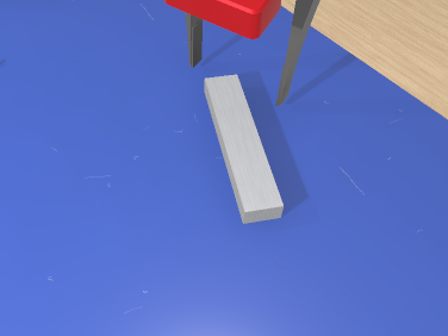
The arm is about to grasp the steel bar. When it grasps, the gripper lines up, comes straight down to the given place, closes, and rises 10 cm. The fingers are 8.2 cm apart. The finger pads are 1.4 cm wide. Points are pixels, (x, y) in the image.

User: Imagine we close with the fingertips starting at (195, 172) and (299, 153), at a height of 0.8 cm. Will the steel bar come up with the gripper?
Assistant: Yes
